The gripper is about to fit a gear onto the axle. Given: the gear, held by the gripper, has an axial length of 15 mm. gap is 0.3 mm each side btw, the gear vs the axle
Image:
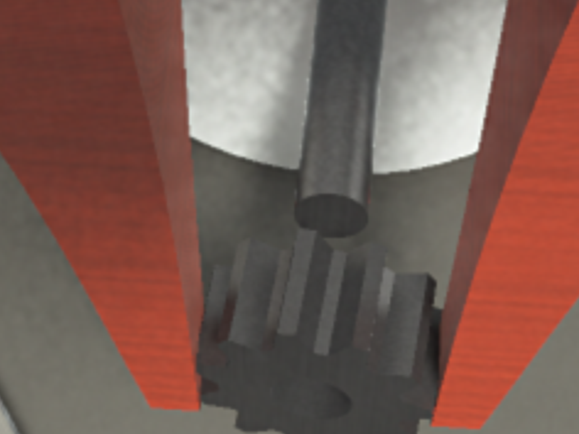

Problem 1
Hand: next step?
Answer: Swing the gear's tail end 5 deg right, pivoting on its leading end. Shift the gear 0.9 mm left. Then push it straight on.
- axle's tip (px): (331, 216)
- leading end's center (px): (329, 301)
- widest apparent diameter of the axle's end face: 74 px
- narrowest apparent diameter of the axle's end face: 44 px
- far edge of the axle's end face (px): (328, 238)
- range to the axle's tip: 18.4 cm
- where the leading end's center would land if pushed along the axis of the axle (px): (337, 217)
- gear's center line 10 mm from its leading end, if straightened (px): (323, 368)
